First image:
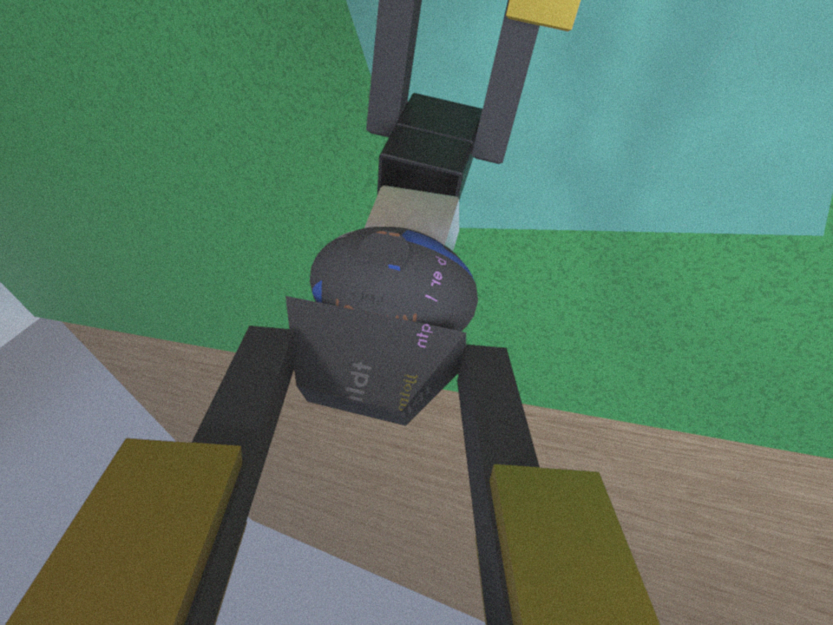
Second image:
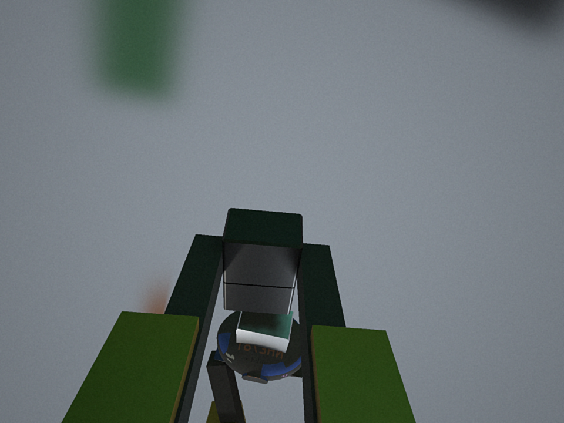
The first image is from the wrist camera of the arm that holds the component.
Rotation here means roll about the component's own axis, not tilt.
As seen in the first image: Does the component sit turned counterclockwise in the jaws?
Yes
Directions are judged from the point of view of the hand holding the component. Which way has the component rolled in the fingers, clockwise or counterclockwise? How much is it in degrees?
Counterclockwise, 10 deg
